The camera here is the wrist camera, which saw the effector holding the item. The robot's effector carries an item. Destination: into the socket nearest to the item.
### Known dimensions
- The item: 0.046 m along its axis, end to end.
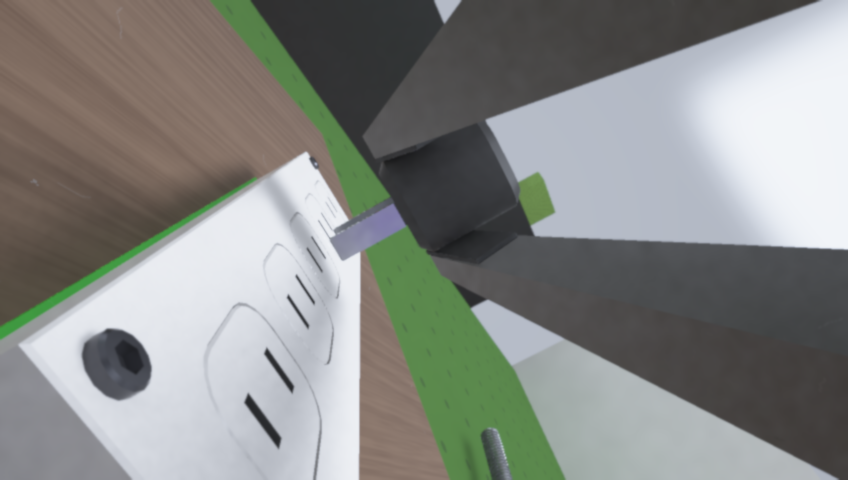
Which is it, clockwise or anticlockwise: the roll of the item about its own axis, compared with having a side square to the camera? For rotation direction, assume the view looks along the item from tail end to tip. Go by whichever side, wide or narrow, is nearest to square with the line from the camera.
Anticlockwise

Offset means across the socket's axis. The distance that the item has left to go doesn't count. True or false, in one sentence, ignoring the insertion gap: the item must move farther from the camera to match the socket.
True, it must move farther from the camera.

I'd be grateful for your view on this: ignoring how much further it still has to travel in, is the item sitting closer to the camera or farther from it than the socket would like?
closer

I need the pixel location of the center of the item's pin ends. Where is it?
(337, 244)

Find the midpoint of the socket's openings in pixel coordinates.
(316, 253)

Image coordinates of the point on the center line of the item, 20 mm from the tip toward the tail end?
(406, 205)

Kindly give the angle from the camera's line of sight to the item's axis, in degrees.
81

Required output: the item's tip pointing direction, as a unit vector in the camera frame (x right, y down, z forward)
[-0.87, 0.49, 0.01]

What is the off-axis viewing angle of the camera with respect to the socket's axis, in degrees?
79

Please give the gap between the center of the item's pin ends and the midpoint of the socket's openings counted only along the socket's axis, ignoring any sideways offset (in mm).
6.2

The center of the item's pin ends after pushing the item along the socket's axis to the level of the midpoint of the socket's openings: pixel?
(315, 257)
